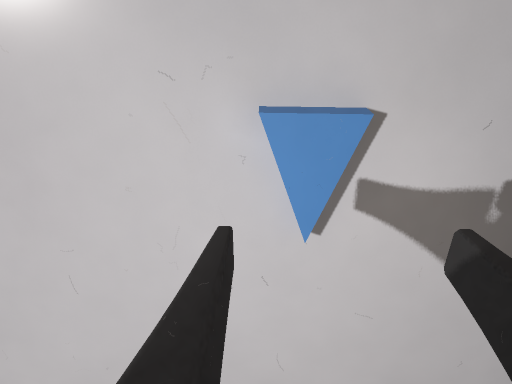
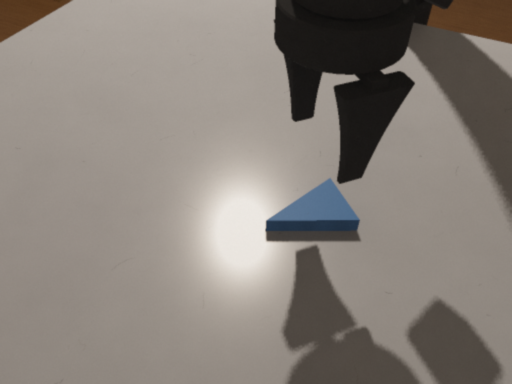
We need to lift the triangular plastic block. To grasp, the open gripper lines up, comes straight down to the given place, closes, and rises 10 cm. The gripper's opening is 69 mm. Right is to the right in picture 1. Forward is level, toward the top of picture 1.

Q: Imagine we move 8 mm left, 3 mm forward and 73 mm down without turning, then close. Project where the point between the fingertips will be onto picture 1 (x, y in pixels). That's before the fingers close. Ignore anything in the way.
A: [297, 158]

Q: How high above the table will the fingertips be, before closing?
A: 6 mm

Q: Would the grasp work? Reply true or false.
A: true

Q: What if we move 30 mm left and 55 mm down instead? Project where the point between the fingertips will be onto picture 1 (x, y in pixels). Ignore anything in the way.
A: [253, 177]

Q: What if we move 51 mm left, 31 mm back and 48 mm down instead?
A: [210, 241]

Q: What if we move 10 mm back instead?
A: [336, 274]

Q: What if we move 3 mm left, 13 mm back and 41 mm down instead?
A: [312, 218]

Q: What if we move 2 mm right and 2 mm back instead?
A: [346, 253]

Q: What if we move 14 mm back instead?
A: [335, 282]

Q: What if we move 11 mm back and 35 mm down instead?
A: [321, 221]
